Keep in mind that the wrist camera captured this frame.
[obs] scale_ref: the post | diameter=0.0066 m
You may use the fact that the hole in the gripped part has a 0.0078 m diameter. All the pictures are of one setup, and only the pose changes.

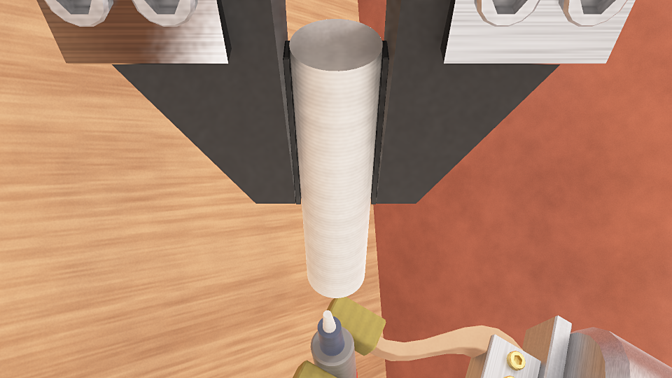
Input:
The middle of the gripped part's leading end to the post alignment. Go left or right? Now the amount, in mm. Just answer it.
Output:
3 mm left
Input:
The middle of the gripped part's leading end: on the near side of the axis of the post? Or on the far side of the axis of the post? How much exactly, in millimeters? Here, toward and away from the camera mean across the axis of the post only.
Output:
4 mm to the near side
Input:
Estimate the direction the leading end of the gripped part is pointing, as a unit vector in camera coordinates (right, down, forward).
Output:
[0.00, 0.66, 0.75]

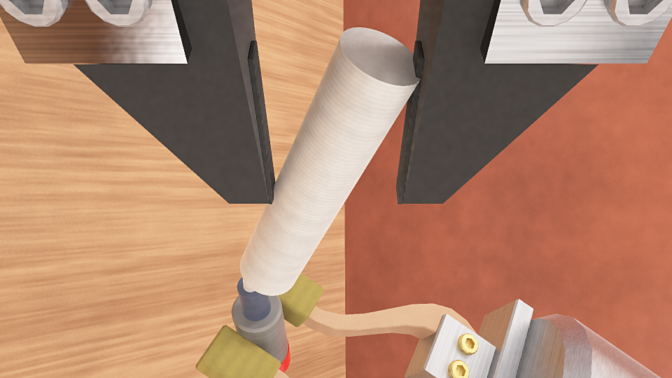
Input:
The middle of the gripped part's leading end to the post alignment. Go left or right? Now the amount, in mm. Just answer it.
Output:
4 mm left
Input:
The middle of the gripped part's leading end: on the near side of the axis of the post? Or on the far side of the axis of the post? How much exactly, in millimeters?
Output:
4 mm to the near side
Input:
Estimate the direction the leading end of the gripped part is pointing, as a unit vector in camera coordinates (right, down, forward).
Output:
[-0.37, 0.63, 0.69]

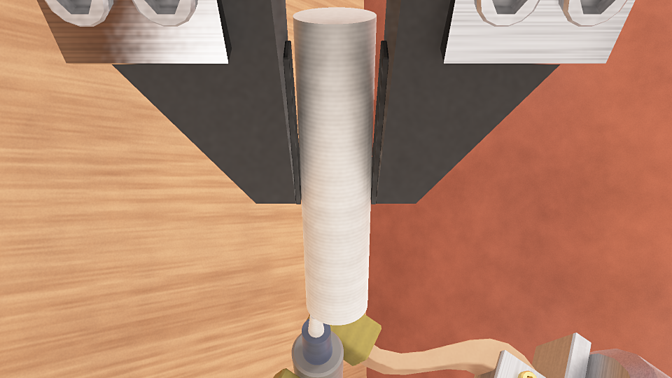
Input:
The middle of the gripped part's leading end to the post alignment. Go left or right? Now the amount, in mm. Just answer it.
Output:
4 mm left
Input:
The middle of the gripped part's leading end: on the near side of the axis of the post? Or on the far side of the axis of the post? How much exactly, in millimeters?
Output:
1 mm to the near side
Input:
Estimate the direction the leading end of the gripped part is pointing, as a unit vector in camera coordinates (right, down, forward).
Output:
[0.01, 0.87, 0.50]

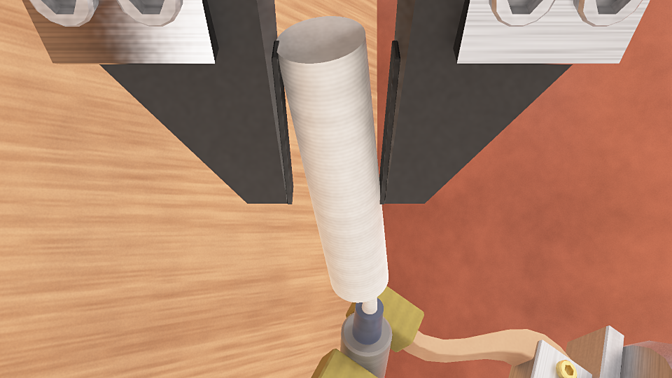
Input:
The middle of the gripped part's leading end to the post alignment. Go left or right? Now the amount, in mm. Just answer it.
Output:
3 mm right
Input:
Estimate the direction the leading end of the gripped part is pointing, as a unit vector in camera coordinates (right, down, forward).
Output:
[0.13, 0.70, 0.71]
